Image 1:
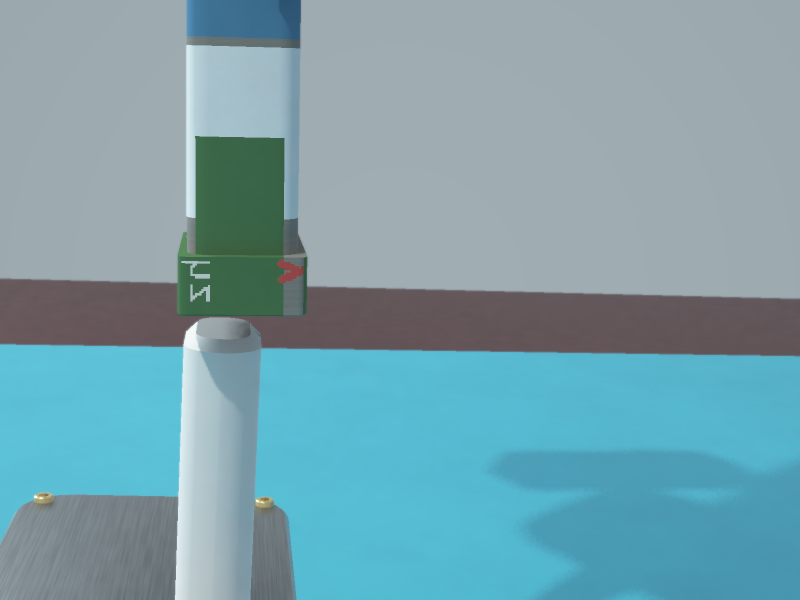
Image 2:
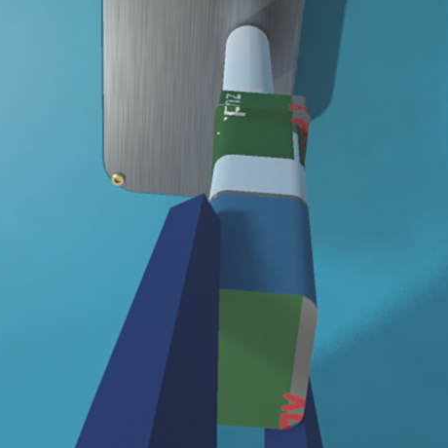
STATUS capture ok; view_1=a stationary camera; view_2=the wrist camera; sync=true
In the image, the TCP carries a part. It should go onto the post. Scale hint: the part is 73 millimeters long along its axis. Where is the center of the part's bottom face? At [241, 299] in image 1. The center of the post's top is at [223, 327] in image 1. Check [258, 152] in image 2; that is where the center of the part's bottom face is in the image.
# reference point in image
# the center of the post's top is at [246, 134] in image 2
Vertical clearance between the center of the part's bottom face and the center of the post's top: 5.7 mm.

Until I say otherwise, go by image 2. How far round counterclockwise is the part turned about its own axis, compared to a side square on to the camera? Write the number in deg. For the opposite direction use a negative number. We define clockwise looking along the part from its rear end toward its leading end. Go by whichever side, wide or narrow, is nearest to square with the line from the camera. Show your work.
Across its leading end, its midline runs from [214, 149] to [301, 156]
Square to the camera, that would run from [214, 151] to [301, 154]
So it's rolled about 3° clockwise
So: -3
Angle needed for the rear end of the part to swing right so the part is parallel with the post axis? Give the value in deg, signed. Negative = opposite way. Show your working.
Leading end at [258, 152]
50 mm back along its center line: [253, 274]
If it were straight, that would be at [263, 274]
The difference has a component of 9.7 px left
At about 5.54 px/mm, that's 9.7 / 5.54 = 1.8 mm
Its rear end leans asin(1.8 / 50) = 2° that way, so its leading end points right
So: 2
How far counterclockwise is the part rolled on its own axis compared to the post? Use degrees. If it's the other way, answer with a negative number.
1
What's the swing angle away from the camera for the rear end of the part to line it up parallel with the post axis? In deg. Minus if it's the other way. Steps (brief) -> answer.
If it were straight, the part would be seen about 26° from end-on
It's seen about 26° from end-on
Its rear end leans 26 - 26 = 0°
So: 0
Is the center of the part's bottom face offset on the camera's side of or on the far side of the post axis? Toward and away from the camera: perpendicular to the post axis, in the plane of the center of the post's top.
Far side
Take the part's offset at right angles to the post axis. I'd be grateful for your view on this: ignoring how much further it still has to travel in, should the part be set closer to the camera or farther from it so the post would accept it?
closer
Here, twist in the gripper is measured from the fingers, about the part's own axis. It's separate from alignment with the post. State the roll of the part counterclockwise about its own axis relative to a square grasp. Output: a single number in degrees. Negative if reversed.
-30
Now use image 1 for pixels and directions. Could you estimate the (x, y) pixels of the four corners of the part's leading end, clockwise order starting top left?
[183, 283], [297, 284], [307, 316], [177, 316]
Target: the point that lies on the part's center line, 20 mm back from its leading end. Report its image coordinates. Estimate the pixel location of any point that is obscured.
[242, 185]
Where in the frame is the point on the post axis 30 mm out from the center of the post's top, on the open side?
[230, 158]
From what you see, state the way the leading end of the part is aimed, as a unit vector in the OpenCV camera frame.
[-0.03, 0.98, 0.17]
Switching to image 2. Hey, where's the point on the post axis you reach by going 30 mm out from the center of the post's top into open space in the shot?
[247, 193]
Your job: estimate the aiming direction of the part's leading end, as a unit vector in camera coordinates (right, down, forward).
[0.04, -0.46, 0.89]
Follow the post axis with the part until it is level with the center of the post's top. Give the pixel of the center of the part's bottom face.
[257, 142]
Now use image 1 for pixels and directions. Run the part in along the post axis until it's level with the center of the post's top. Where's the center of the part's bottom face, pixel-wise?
[240, 330]
